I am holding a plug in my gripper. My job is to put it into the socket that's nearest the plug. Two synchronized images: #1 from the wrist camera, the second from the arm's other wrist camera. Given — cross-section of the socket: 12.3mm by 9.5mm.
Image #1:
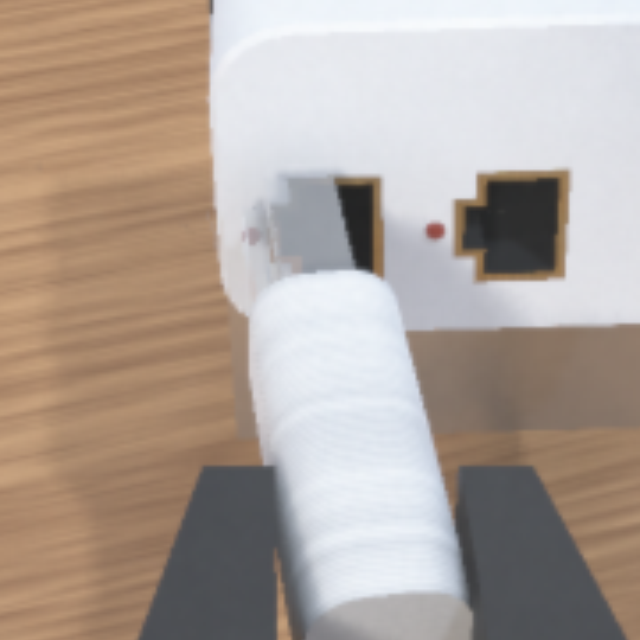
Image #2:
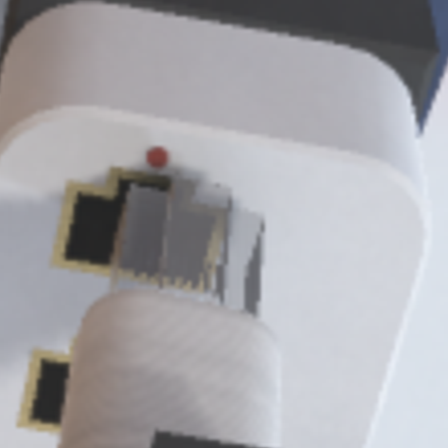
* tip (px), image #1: (298, 220)
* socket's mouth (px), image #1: (336, 232)
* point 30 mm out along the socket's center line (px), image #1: (348, 463)
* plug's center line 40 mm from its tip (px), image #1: (367, 560)
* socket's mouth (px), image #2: (139, 237)
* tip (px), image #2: (189, 225)
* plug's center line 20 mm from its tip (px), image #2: (171, 400)
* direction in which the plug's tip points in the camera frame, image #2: [0.12, -0.53, 0.84]
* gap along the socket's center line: 2.4 mm
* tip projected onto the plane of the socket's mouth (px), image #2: (189, 209)
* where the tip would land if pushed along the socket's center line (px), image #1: (297, 204)
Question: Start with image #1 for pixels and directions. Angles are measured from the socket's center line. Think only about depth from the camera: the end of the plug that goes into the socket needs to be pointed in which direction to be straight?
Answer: Away from the camera
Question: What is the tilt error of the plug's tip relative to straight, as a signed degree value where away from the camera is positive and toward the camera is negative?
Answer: -2°
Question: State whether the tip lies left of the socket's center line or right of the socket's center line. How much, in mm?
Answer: left, 3.8 mm
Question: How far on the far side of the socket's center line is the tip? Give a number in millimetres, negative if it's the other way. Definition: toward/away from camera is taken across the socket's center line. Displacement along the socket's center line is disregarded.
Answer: -3.7
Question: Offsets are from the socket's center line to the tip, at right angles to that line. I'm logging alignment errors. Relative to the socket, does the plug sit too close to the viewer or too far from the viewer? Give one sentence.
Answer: It sits too close to the viewer.
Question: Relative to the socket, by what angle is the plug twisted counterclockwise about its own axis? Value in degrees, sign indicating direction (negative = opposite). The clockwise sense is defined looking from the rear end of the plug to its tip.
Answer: -2
